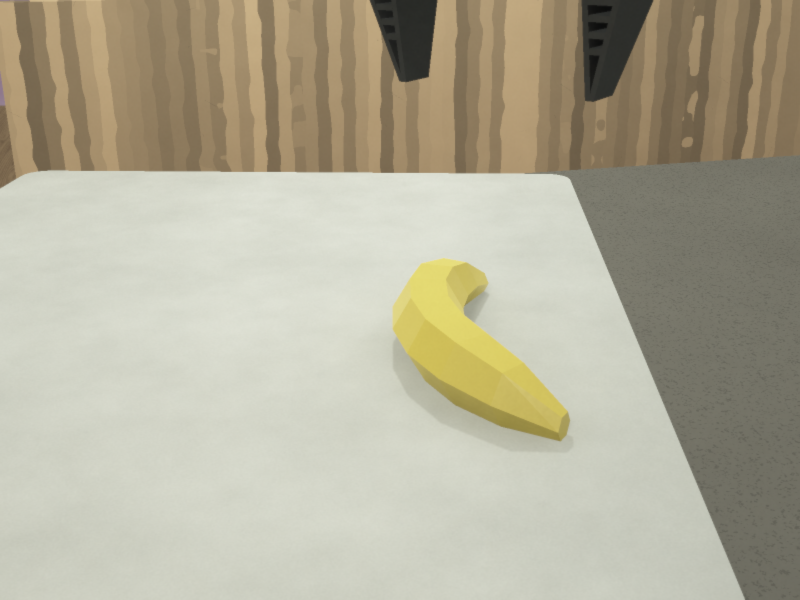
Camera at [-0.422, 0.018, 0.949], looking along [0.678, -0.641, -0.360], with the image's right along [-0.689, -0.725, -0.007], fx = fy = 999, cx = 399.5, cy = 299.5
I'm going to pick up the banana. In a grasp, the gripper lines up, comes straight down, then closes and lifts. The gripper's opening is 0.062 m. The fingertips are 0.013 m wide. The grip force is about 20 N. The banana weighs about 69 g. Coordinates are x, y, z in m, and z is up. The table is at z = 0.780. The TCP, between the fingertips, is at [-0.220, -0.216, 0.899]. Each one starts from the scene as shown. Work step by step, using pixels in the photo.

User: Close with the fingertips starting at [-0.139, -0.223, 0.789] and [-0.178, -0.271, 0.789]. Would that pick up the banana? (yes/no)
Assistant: Open fingertips: [352, 339] and [504, 333]
Their height above the table: 0.009 m
Way in: clear.
The fingers overlap it by 0.017 m from their tips.
Width at the pads: 0.030 m
Once gripped, the pads press on it head-on.
Weight: about 69 g
Center of mass: [450, 328], 0.008 m horizontally from the middle of where it's gripped
The pads can hold that.
Answer: yes

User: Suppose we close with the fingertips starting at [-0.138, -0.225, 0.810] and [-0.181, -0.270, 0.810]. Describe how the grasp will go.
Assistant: Open fingertips: [354, 288] and [509, 287]
Their height above the table: 0.030 m
Way in: clear.
Between the pads: nothing. They close 0.003 m short of it.
Answer: The fingers miss it, and close on air.
